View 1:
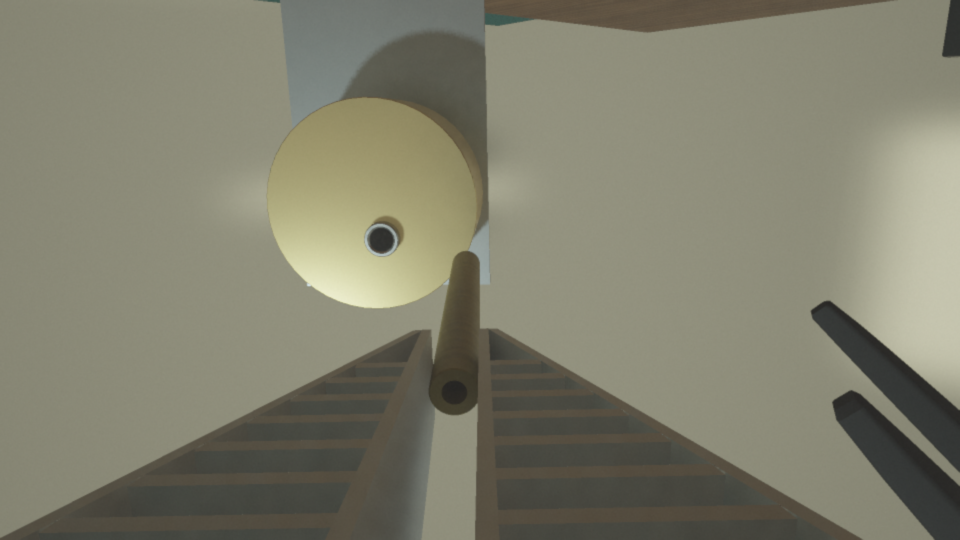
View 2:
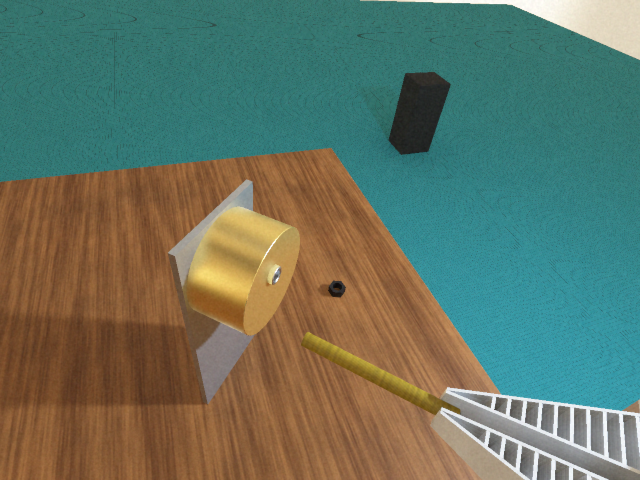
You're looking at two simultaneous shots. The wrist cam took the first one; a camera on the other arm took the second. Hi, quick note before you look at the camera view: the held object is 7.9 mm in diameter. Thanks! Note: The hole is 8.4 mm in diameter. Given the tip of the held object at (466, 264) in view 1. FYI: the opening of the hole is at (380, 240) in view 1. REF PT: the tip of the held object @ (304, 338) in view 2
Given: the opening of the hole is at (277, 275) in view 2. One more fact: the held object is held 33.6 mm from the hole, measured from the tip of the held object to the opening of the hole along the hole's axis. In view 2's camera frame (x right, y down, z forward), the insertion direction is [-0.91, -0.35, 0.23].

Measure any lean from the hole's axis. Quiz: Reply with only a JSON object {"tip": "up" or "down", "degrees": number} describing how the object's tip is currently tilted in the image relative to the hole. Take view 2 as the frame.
{"tip": "up", "degrees": 3}

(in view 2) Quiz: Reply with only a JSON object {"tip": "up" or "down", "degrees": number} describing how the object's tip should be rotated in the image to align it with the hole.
{"tip": "down", "degrees": 3}

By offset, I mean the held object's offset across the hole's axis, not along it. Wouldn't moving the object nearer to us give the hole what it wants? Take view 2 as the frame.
No

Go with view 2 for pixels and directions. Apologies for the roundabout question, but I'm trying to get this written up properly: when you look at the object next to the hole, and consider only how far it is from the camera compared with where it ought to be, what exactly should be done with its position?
Move it farther from the camera

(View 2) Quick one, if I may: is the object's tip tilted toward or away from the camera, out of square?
Away

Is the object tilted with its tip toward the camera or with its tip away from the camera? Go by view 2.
It's tilted 2° with its tip away from the camera.
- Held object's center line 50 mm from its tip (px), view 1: (460, 321)
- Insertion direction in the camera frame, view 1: [0.06, -0.25, 0.97]
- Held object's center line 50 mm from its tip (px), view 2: (392, 384)
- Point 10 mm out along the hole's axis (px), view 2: (291, 282)
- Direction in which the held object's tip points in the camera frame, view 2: [-0.89, -0.38, 0.26]
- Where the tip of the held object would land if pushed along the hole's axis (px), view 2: (249, 313)
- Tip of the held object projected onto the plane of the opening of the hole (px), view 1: (473, 240)
